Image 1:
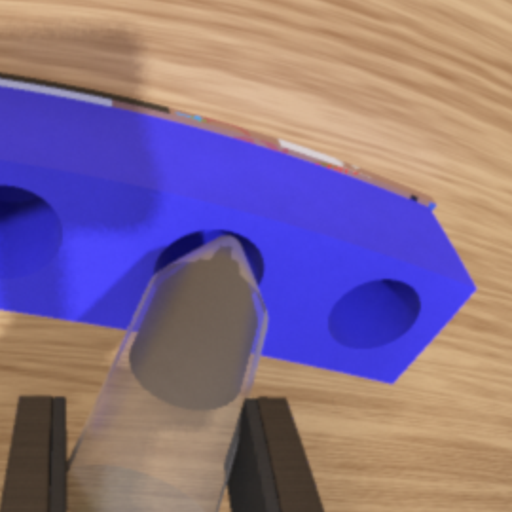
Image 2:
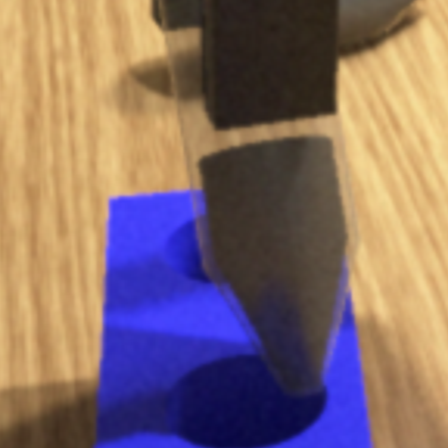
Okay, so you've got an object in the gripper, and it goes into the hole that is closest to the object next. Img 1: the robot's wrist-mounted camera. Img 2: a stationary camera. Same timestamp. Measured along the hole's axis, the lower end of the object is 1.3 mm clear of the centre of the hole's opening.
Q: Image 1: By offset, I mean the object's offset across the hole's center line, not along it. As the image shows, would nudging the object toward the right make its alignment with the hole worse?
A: Yes
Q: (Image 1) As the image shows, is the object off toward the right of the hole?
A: Yes
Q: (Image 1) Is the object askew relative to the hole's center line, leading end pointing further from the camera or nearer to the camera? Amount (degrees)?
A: 7° further
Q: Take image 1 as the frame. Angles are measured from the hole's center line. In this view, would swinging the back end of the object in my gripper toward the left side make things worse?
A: Yes
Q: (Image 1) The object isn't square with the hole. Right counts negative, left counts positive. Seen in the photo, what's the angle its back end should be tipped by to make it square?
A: -19°
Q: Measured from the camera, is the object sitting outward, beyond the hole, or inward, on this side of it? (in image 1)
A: Inward
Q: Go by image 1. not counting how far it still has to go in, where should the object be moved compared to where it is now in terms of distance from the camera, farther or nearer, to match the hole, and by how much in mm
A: farther, 8.2 mm
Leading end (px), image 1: x=227, y=247
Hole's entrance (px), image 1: x=209, y=273
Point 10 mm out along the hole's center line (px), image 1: x=215, y=301
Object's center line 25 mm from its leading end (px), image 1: x=204, y=315
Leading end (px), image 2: x=304, y=390
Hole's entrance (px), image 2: x=245, y=401
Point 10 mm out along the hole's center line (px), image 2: x=240, y=351
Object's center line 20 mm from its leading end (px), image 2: x=285, y=274
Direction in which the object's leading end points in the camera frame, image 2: [0.15, 0.98, 0.11]
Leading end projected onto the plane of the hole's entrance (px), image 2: x=305, y=396
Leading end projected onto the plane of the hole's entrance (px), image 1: x=226, y=243
